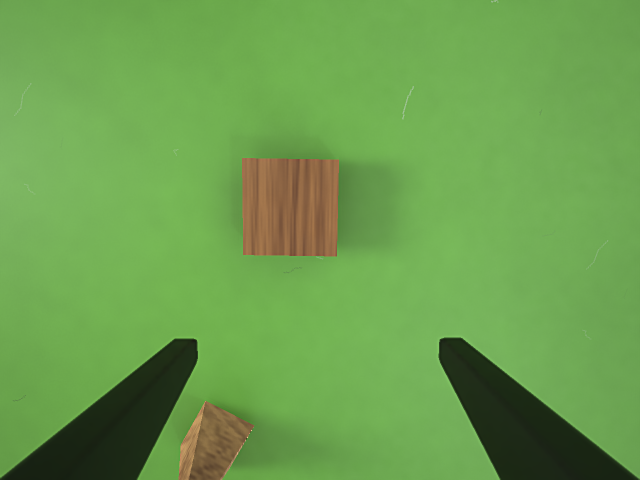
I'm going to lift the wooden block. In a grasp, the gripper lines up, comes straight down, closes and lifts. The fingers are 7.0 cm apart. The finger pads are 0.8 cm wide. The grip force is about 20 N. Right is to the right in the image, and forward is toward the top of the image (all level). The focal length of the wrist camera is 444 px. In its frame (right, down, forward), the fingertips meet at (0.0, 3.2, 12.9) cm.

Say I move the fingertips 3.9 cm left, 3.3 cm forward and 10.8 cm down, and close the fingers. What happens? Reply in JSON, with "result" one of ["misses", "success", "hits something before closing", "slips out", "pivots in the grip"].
{"result": "hits something before closing"}

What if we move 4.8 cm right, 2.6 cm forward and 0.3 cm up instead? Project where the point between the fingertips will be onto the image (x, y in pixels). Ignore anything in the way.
(494, 262)

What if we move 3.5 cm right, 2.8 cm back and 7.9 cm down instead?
(391, 338)

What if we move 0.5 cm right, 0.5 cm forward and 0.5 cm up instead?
(336, 338)

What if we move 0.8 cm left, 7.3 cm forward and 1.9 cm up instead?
(280, 73)
